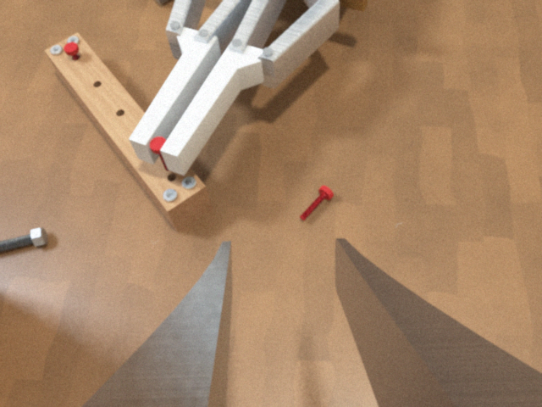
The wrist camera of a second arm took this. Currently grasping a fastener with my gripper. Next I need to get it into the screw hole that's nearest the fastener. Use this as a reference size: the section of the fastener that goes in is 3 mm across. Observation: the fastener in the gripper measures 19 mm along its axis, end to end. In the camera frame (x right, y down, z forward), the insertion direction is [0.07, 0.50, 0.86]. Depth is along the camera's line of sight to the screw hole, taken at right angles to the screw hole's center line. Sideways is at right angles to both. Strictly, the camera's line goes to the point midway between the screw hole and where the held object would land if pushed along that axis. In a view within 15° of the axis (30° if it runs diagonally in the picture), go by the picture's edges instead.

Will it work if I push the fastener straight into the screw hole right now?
Yes. It's lined up and straight, so guide it straight in.
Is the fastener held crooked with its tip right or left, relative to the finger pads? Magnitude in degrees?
0°
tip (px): [168, 168]
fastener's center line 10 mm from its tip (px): [163, 155]
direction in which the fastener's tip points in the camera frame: [0.08, 0.50, 0.86]
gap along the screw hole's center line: 6.7 mm
